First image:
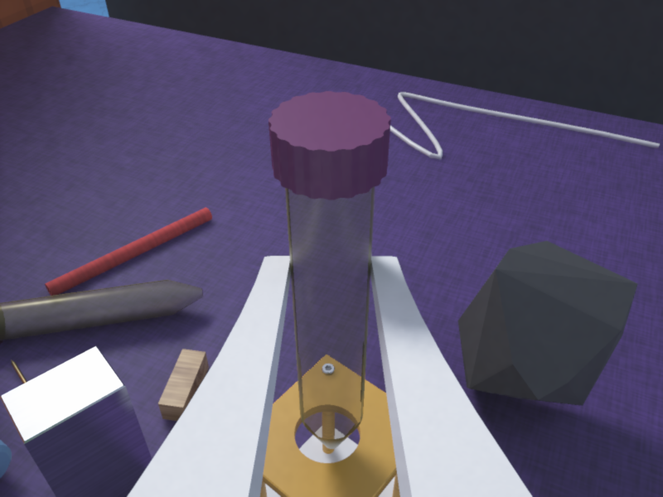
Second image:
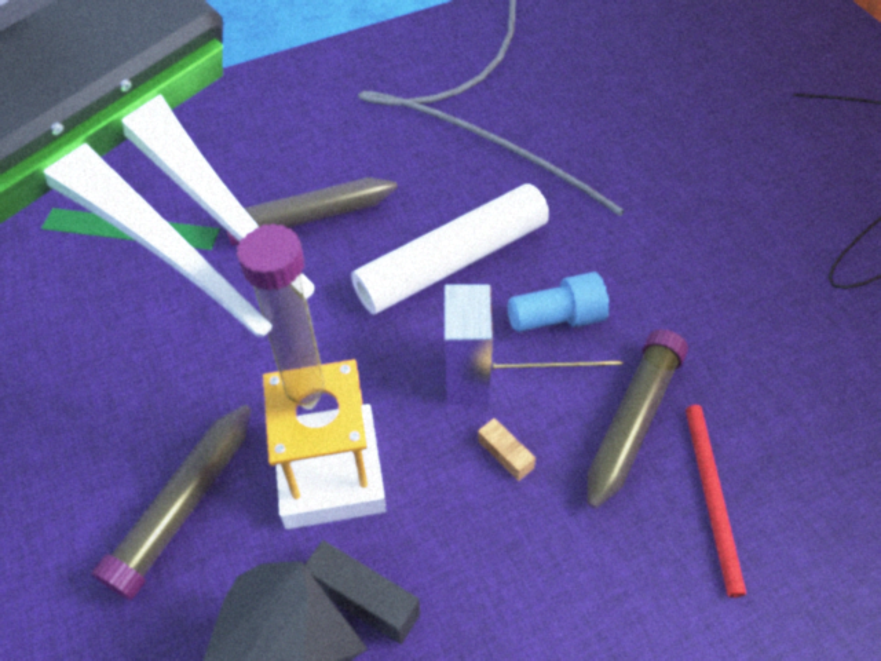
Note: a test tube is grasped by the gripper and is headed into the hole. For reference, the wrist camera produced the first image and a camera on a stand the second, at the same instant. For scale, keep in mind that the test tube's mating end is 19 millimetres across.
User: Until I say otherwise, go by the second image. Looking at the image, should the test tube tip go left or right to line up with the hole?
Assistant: Right

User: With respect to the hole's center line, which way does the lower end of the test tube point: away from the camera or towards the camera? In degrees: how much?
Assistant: 0°

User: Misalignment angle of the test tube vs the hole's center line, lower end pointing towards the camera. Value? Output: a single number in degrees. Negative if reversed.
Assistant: 0

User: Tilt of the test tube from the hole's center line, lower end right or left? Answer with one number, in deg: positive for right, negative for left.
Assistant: 0

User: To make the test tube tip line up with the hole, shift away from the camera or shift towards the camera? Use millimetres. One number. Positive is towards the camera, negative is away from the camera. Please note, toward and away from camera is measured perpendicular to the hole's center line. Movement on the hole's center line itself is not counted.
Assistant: 2.3

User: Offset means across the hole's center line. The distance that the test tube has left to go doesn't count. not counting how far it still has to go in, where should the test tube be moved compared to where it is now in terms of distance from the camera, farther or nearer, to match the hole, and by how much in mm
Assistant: nearer, 2.3 mm
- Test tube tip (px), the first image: x=331, y=442
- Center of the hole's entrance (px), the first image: x=327, y=432
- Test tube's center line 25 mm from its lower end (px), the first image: x=331, y=395
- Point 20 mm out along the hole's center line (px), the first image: x=327, y=395
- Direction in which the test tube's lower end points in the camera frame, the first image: [0.00, 0.75, 0.66]
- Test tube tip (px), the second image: x=309, y=405
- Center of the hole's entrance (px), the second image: x=316, y=407
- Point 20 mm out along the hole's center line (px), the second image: x=311, y=385
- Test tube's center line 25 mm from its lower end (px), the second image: x=302, y=376
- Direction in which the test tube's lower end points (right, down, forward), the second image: [0.01, 0.58, 0.81]
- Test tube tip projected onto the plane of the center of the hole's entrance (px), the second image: x=309, y=405
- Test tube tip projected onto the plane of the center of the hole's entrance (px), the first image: x=331, y=442

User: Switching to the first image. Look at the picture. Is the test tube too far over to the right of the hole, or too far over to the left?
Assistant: right

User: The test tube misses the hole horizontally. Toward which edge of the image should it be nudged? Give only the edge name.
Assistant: left
